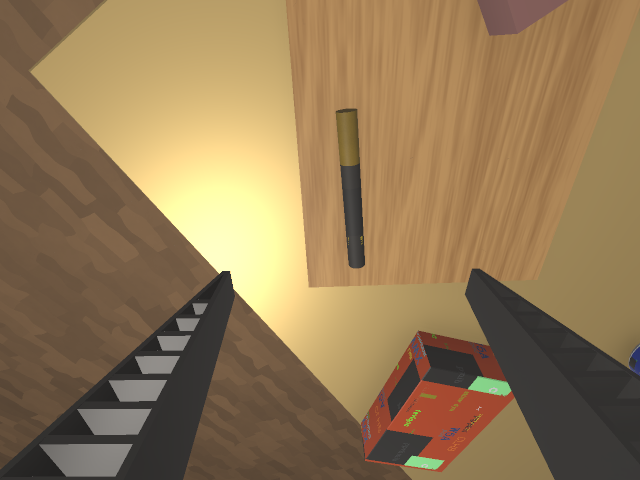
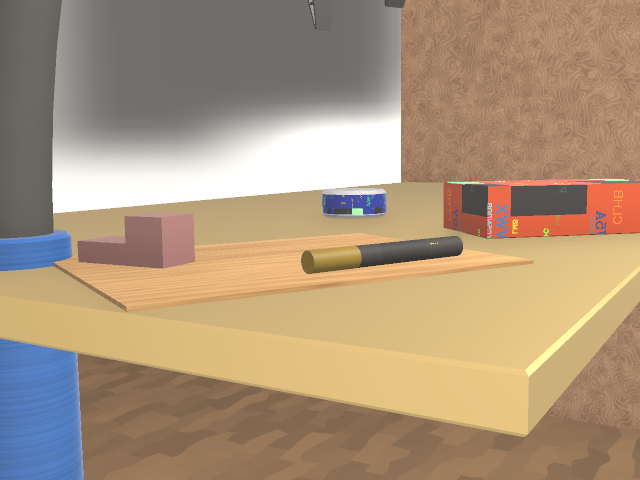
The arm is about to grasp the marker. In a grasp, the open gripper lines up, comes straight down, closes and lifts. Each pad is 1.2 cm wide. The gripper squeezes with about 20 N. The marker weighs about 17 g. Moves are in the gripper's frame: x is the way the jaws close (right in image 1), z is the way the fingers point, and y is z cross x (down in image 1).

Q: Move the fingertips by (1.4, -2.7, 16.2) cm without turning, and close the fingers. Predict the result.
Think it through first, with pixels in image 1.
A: Open fingertips: (295, 120) and (410, 119)
Their height above the table: 0.7 cm
Way in: clear.
The fingers overlap it by 0.9 cm from their tips.
Width at the pads: 1.6 cm
Once gripped, the pads press on it head-on.
Weight: about 17 g
Center of mass: (352, 196), 6.2 cm horizontally from the middle of where it's gripped
The pads can hold that.
Answer: It's held firmly, and lifts cleanly.

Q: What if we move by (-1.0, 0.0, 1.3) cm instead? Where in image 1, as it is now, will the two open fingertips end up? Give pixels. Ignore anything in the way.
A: (217, 263) and (431, 261)

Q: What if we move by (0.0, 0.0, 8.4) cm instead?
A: (265, 194) and (412, 193)
